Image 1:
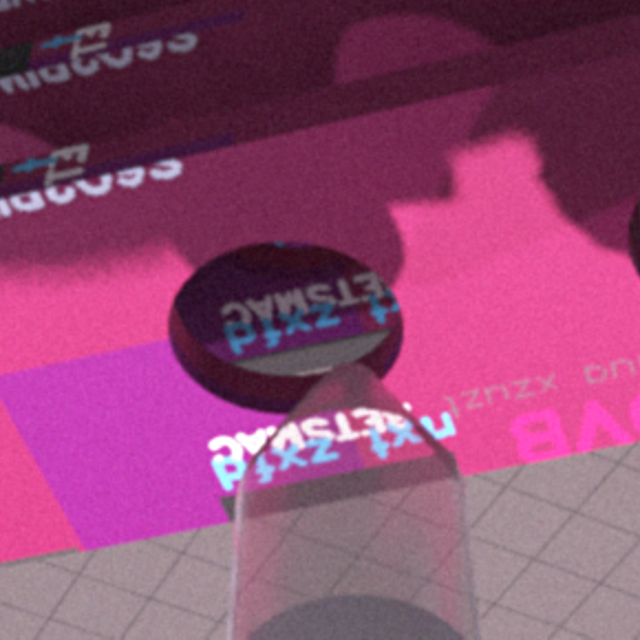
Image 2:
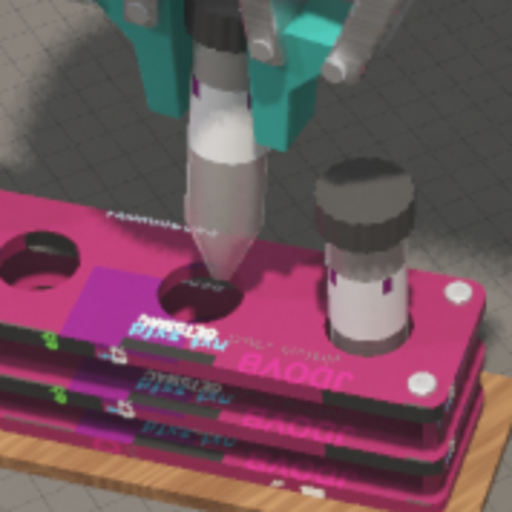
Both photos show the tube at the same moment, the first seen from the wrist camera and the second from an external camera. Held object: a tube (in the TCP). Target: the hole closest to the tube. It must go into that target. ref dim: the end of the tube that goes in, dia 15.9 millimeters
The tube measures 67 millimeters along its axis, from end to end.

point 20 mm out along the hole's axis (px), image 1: (277, 527)
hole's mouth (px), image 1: (286, 331)
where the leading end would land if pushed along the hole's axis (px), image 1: (350, 322)
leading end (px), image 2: (221, 275)
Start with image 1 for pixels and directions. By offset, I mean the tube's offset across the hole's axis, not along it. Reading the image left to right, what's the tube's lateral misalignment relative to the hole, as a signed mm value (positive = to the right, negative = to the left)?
+5.0 mm
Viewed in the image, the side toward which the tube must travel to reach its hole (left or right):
Left
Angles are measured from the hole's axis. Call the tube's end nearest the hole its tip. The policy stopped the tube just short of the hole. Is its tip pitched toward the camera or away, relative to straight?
Its tip is pitched away from the camera.
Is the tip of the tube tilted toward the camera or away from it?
away
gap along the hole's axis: 6.7 mm
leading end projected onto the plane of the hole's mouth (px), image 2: (223, 298)
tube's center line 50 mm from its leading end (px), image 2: (233, 67)
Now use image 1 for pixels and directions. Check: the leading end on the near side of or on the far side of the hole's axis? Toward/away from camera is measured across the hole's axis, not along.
near side
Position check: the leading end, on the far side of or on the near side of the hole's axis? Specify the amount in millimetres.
near side, 1.1 mm
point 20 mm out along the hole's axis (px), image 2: (194, 221)
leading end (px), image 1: (349, 384)
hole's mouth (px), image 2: (201, 292)
